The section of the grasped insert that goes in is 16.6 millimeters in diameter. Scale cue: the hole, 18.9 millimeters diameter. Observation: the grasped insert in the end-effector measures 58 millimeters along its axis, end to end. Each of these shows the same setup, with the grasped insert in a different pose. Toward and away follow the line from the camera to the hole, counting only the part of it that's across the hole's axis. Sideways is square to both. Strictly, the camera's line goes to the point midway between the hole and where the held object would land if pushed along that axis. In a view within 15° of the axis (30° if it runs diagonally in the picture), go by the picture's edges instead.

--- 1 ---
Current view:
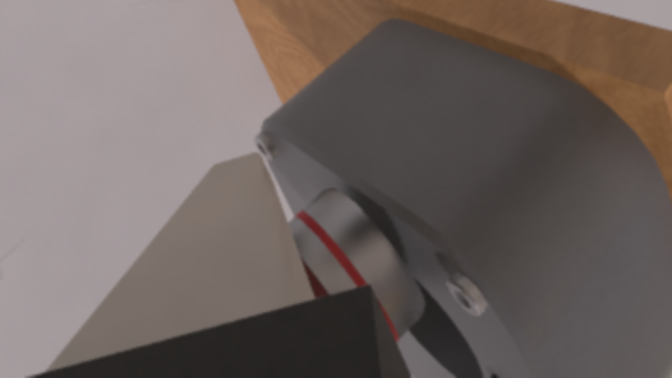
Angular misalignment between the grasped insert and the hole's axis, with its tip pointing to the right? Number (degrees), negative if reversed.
2

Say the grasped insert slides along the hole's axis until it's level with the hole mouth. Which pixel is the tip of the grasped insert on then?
(384, 235)

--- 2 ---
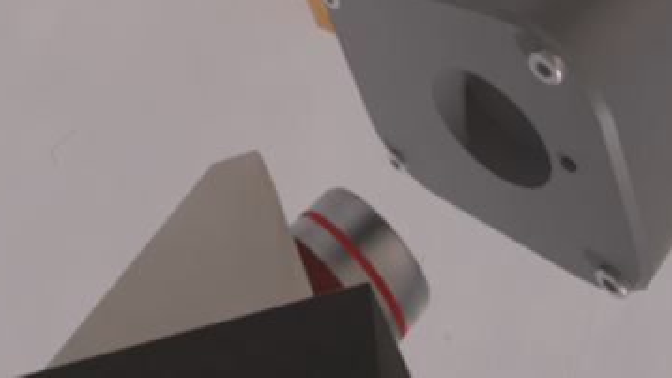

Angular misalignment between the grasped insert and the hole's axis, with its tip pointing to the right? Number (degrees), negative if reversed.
0

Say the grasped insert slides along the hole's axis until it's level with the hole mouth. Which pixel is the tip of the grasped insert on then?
(487, 127)

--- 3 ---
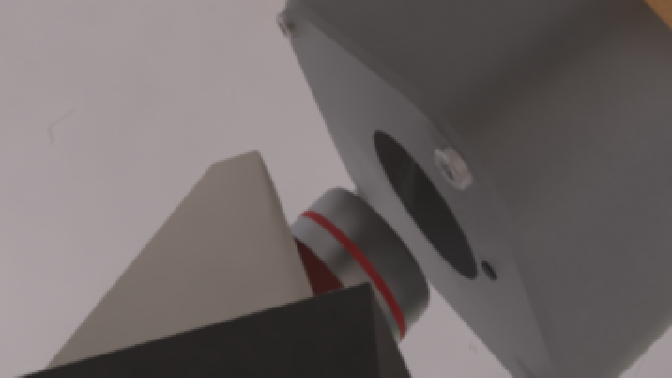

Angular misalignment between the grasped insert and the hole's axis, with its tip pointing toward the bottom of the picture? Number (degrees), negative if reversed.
-8

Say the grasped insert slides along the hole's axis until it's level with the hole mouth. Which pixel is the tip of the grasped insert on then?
(420, 211)

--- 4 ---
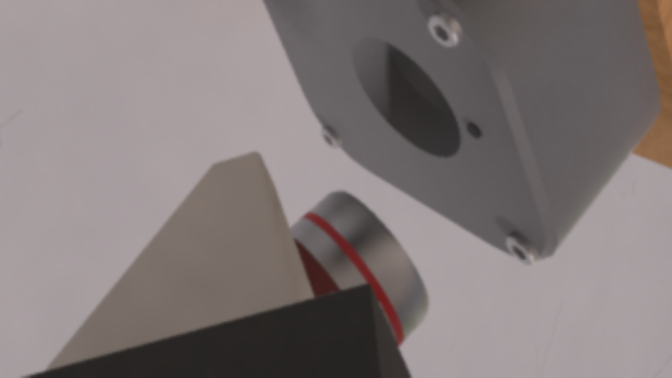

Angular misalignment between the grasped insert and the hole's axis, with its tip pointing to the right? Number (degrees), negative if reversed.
2

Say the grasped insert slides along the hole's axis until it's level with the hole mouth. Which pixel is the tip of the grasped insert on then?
(460, 162)

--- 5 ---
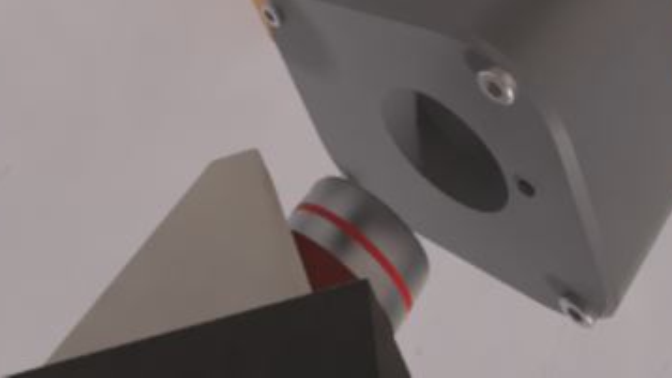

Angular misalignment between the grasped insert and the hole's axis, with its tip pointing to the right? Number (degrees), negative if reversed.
-5

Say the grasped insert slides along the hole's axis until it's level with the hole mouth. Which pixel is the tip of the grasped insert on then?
(428, 159)

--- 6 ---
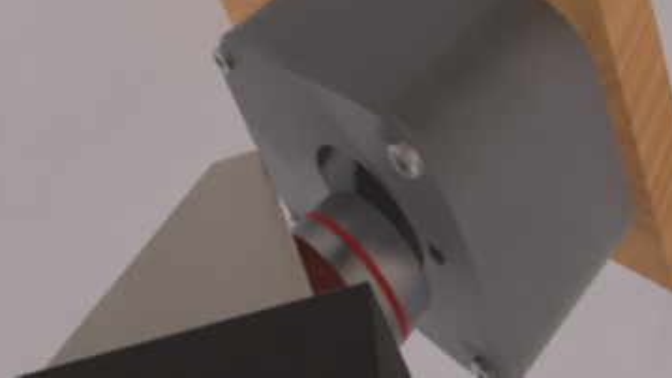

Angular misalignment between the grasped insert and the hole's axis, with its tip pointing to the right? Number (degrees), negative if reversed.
1

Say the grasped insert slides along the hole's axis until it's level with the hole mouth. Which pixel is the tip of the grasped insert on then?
(398, 228)
